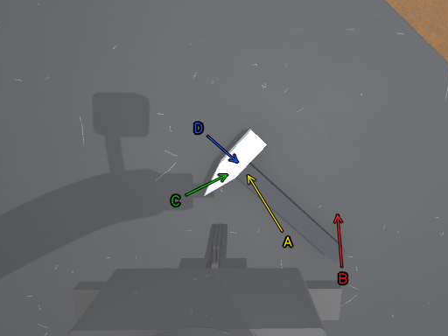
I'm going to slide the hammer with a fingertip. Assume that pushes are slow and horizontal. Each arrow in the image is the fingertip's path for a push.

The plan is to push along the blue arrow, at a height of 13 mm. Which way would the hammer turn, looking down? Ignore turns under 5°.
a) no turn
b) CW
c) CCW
a
